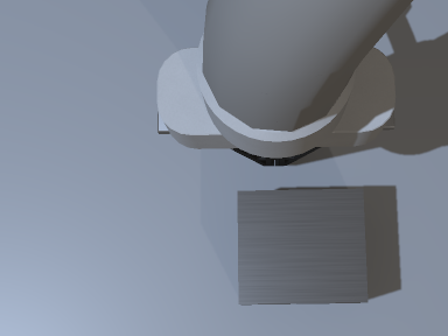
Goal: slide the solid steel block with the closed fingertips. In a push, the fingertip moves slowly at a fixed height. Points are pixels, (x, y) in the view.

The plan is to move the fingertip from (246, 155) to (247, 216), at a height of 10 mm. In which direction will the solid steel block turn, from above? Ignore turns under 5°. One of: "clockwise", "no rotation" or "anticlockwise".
anticlockwise
